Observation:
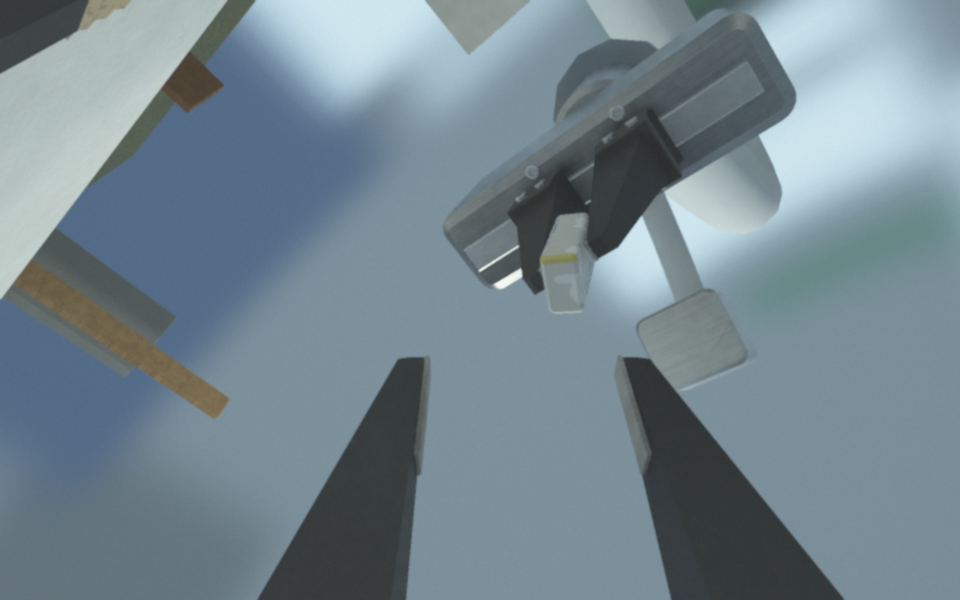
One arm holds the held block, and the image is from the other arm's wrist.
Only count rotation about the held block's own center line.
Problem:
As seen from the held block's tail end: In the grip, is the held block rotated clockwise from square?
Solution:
no
